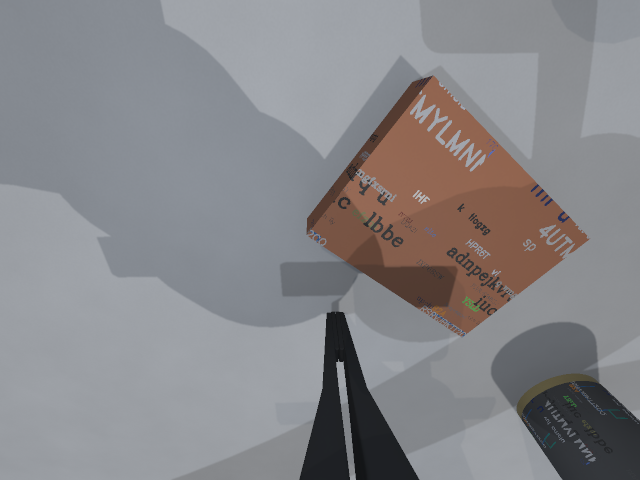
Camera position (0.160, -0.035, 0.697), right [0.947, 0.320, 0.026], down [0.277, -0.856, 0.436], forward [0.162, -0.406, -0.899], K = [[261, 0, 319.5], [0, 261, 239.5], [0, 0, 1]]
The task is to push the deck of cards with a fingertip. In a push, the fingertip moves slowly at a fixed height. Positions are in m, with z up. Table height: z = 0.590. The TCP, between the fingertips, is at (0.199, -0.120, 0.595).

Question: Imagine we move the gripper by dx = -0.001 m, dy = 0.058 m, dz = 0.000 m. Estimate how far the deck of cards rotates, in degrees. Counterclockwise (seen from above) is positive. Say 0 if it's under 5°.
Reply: -26

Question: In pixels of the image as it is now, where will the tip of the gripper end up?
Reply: (379, 214)

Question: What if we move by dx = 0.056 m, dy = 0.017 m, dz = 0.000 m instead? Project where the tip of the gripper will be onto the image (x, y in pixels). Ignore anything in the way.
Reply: (448, 318)
